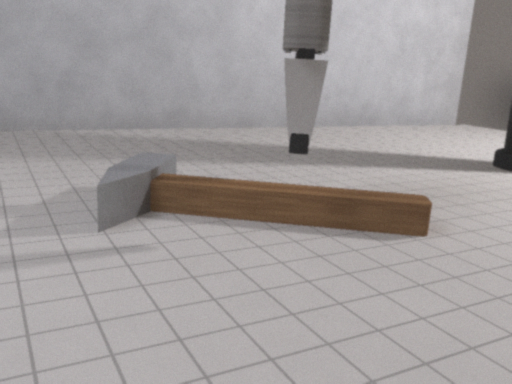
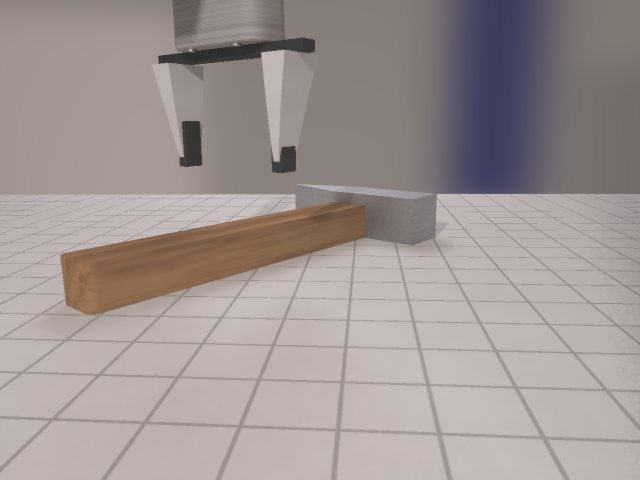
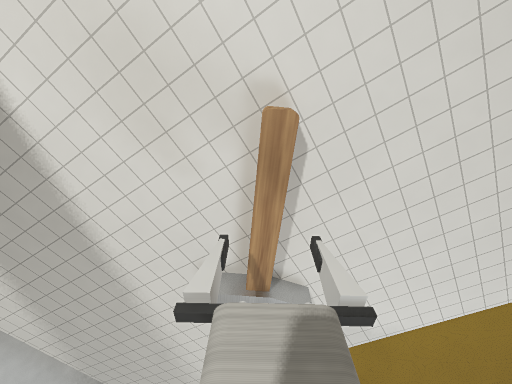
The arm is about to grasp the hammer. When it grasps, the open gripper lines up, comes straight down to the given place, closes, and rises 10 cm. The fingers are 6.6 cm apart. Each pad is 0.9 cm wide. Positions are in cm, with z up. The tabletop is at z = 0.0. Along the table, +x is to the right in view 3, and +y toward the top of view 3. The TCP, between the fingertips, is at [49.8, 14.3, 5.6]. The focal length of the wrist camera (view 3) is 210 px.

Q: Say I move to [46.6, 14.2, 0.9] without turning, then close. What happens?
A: A finger hits the hammer on the way in.

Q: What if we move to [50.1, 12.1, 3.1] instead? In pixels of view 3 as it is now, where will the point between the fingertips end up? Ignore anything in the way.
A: [270, 241]

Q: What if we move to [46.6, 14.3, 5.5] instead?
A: [229, 239]
